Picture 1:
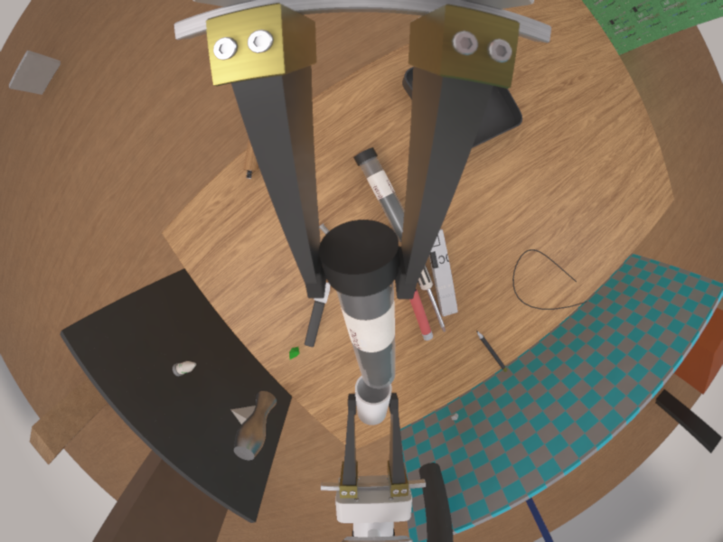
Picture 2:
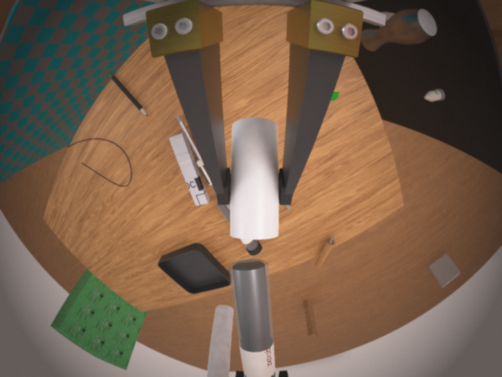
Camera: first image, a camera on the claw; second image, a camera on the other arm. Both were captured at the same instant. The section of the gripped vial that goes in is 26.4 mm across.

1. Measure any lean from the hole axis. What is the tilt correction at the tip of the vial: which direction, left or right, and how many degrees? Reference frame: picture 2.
Right, 5°
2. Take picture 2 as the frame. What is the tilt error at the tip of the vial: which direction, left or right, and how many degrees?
Left, 5°
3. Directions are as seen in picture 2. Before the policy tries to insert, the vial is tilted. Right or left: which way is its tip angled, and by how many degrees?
Left, 5 degrees
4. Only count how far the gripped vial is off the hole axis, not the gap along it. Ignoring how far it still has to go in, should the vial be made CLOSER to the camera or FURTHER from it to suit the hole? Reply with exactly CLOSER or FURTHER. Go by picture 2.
CLOSER
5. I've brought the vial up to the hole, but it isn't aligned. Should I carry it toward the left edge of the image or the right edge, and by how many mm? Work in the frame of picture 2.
The right edge, 3.8 mm
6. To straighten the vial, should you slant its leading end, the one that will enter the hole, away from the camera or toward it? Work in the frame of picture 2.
toward
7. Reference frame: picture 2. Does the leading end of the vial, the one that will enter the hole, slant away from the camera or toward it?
away
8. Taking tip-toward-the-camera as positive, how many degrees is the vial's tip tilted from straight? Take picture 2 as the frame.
-3 degrees
